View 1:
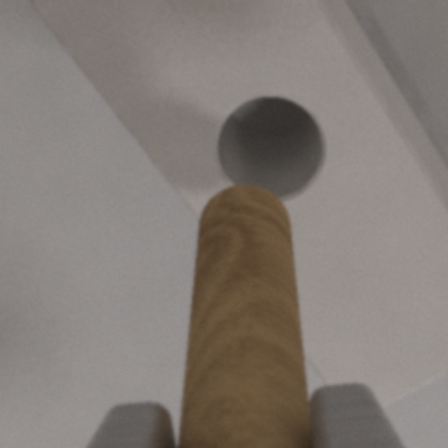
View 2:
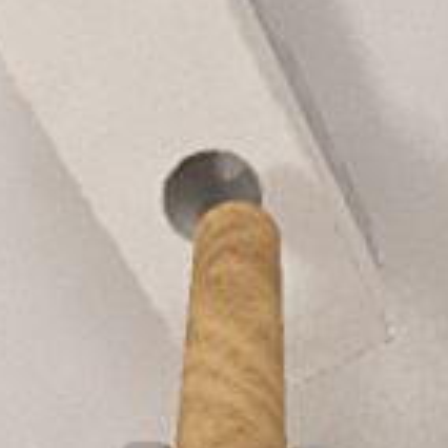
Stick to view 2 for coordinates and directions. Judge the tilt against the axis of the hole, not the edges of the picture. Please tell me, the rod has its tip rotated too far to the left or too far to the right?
Too far to the right.
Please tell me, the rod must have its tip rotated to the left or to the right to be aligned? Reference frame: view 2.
To the left.
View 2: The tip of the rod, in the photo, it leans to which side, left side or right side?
right
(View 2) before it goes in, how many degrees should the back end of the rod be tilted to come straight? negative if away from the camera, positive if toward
+2°
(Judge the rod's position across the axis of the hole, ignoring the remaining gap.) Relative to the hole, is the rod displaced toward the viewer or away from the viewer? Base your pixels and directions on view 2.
Toward the viewer
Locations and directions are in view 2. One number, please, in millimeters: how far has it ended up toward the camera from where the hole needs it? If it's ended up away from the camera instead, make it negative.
+2.8 mm
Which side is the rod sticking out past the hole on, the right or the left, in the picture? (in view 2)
right
